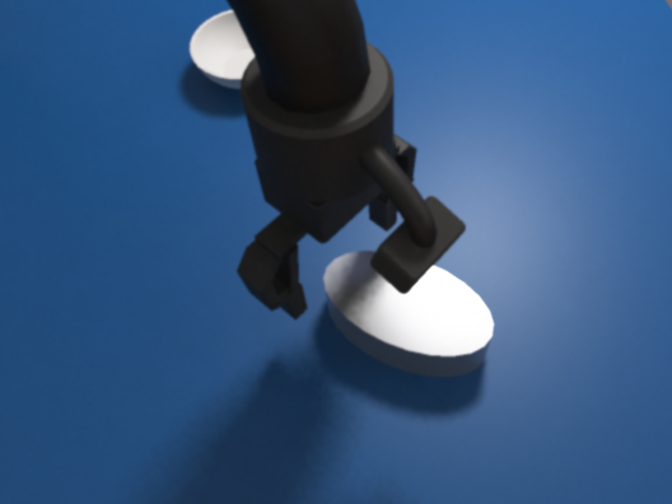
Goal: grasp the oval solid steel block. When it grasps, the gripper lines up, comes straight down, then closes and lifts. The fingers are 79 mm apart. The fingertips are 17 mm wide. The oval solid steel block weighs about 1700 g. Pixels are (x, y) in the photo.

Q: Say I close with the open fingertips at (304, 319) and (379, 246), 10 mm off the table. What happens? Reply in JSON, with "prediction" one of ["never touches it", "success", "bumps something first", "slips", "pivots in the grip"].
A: {"prediction": "slips"}
